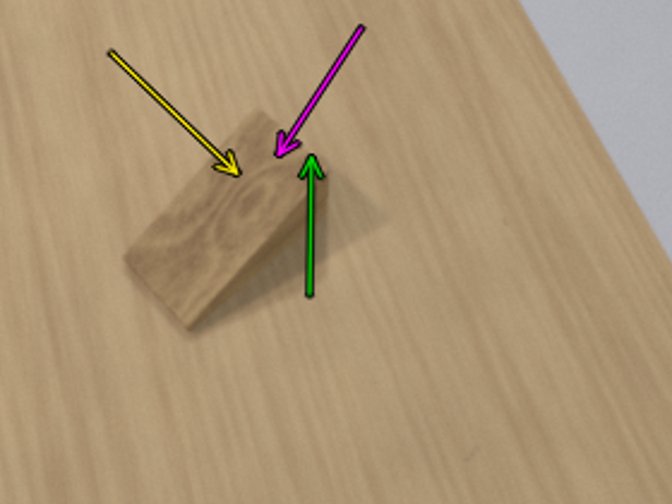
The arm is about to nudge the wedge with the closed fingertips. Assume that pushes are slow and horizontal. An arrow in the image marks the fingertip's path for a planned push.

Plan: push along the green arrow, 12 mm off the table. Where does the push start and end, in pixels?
From (309, 294) to (311, 157)

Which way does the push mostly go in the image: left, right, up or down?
up

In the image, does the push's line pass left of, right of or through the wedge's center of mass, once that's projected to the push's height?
Right of it

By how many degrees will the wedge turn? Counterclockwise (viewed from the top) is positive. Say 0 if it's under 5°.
37
